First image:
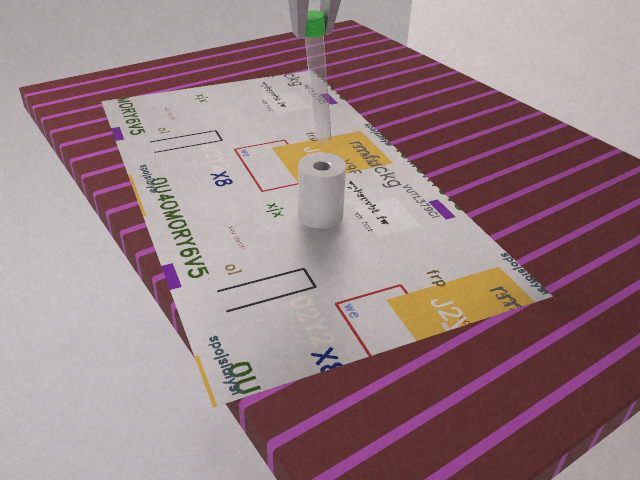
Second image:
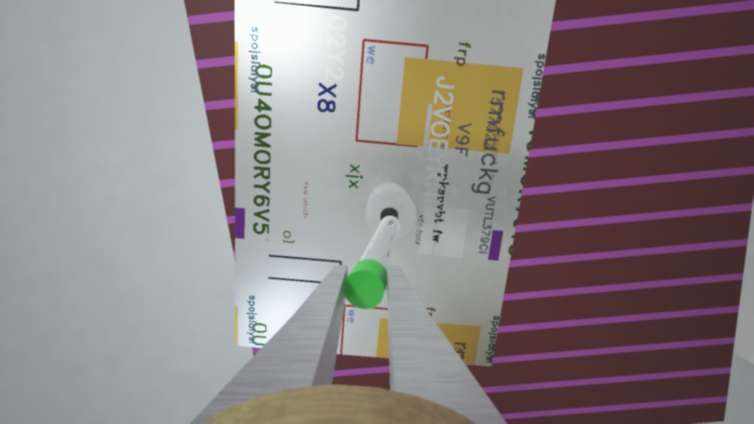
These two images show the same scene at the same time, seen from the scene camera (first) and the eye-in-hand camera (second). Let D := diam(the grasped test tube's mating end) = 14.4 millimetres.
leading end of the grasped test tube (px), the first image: (323, 139)
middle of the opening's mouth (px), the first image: (322, 165)
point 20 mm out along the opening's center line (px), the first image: (322, 145)
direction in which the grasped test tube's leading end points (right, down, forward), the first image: [0.08, 0.74, 0.67]
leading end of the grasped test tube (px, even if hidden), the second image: (390, 224)
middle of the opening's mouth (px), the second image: (389, 216)
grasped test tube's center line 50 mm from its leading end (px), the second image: (381, 245)
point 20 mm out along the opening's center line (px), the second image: (390, 222)
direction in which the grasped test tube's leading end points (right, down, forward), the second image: [0.13, -0.20, 0.97]
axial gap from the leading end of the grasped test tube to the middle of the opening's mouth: 26.9 mm
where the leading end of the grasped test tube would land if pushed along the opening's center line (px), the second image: (389, 217)
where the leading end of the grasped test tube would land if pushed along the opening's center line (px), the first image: (322, 165)
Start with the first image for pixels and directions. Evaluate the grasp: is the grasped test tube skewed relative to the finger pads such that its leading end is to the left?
no
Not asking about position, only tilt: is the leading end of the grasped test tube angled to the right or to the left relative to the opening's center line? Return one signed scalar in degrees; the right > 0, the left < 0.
6
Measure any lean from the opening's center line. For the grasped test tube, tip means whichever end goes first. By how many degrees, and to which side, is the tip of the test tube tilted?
6° to the right
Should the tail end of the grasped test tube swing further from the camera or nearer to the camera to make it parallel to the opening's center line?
further
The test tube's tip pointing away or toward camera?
away
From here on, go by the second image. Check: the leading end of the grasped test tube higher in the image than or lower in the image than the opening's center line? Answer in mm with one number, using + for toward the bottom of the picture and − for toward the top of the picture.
0.4
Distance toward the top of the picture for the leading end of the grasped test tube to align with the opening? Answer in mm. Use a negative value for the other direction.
0.4
